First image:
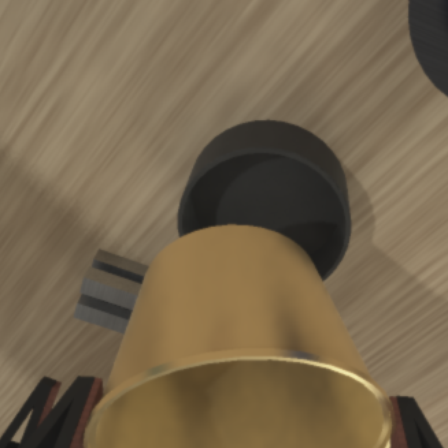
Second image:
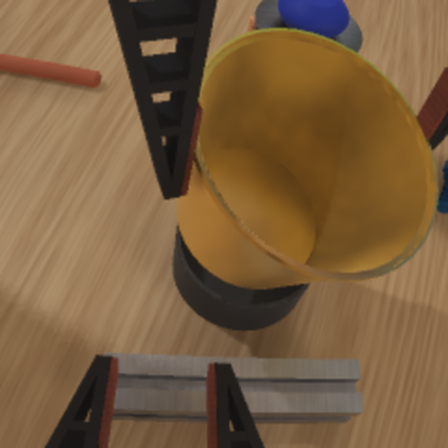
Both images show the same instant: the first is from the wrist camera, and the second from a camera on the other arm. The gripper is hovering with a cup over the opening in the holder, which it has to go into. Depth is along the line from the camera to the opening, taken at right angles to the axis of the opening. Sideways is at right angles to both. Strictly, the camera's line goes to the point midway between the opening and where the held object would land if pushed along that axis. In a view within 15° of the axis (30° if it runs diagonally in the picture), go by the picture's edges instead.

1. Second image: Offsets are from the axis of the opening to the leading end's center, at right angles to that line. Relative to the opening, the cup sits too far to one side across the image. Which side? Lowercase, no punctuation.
left
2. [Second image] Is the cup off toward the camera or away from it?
toward
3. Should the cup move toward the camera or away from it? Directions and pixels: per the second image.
away
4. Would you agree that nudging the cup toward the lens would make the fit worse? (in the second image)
Yes
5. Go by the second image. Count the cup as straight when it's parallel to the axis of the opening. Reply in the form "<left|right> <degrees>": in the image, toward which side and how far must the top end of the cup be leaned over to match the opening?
left 14.4
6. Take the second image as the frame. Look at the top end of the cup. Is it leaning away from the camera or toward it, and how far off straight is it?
Toward the camera, 4.0 degrees
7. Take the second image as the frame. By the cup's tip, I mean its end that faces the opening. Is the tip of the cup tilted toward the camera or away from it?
away
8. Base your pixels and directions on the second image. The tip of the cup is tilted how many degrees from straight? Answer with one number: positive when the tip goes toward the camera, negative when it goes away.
-4.0°
